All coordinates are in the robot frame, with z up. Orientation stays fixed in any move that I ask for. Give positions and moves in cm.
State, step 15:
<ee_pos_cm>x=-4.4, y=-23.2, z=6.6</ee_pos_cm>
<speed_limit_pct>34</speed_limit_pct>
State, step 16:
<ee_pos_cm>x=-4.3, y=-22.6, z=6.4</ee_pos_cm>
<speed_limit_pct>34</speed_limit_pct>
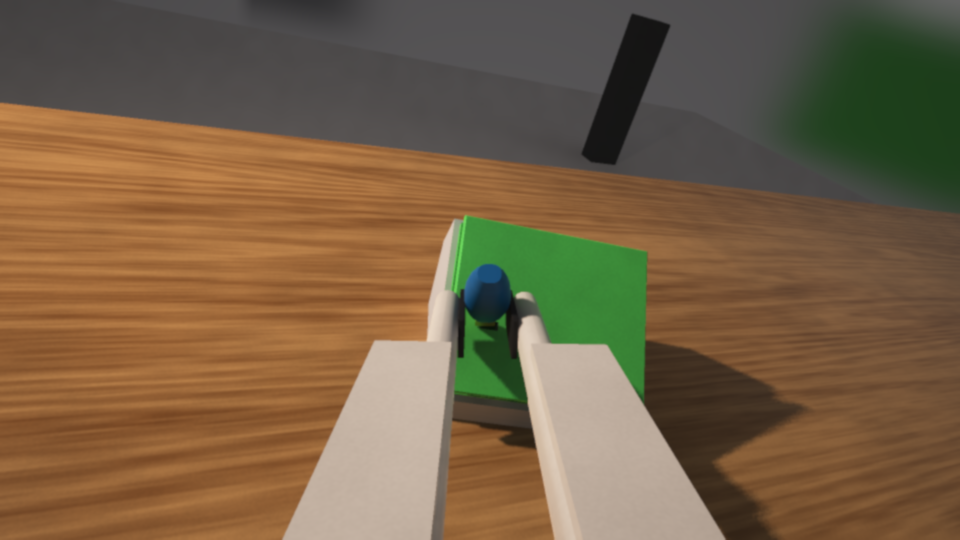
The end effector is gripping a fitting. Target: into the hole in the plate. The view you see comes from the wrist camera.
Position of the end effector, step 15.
x=-4.4, y=-23.2, z=6.6
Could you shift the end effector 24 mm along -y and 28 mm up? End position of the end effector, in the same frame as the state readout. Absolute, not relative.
x=-4.3, y=-25.0, z=9.2
